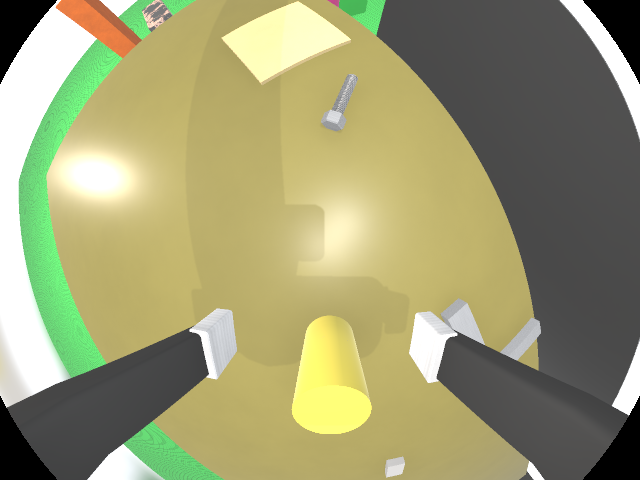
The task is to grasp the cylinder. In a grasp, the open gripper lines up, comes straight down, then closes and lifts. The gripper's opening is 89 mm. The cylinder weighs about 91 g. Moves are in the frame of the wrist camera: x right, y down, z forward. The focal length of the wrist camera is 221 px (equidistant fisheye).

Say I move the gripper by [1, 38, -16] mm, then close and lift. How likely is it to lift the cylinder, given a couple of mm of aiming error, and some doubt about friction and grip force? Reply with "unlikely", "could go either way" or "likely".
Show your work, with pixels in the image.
Open fingertips: [236, 407] and [413, 409]
Their height above the table: 87 mm
Way in: clear.
Between the pads: nothing. They close 2 mm short of it.
Answer: unlikely

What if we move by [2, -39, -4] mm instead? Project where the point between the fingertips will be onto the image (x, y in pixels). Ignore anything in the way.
[328, 258]

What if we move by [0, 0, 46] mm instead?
[321, 309]
